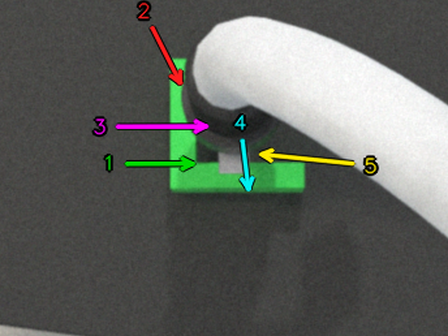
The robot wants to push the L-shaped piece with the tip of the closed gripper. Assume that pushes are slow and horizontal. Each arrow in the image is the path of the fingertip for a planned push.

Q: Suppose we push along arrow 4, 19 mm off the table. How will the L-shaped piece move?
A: It slides, and turns clockwise by about 10° (seen from above).
